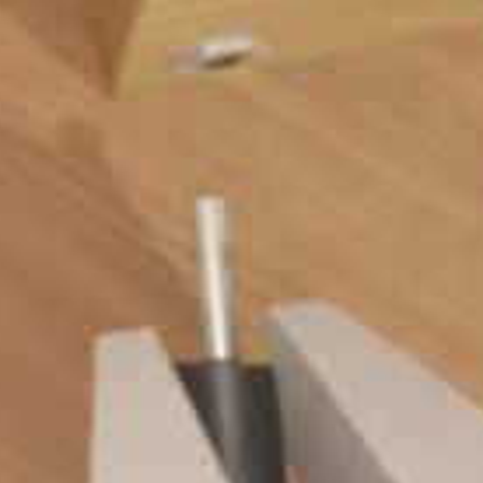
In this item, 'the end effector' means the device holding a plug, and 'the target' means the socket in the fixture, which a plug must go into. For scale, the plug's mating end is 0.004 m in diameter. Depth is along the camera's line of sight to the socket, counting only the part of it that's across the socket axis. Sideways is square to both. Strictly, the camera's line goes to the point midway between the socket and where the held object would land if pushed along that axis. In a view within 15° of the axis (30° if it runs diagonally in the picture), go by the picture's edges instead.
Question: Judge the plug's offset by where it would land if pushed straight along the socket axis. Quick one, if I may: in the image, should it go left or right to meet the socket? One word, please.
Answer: right

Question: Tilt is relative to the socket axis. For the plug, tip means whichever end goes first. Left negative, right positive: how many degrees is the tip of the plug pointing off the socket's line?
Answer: 10.2°

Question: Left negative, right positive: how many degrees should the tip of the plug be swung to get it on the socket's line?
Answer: -10.2°
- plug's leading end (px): [205, 194]
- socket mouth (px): [221, 62]
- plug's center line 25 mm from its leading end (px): [228, 433]
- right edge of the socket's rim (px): [240, 57]
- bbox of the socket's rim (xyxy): [202, 55, 240, 68]

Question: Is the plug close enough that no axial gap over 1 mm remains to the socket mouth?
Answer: no
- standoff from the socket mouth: 14 mm
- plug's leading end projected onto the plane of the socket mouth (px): [171, 73]
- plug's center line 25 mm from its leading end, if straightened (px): [273, 431]
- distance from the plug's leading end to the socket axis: 6 mm
